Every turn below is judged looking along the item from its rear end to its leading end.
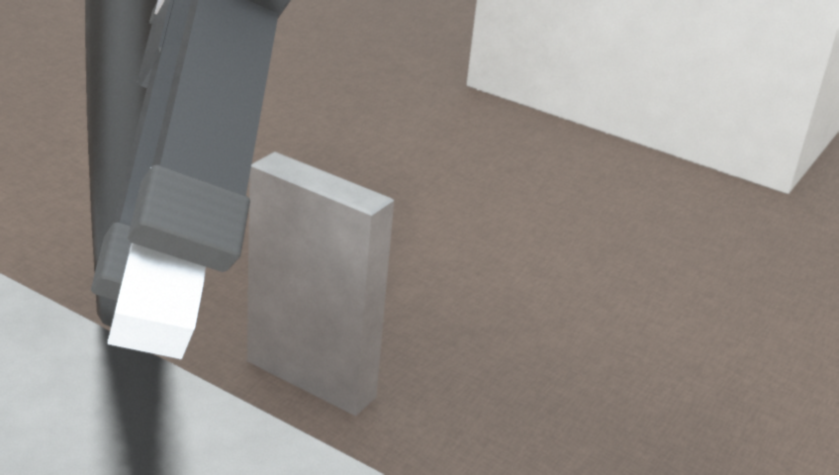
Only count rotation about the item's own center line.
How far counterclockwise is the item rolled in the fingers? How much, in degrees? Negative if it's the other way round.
-10.5

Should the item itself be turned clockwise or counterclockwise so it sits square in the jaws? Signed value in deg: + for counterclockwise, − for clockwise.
+10.5
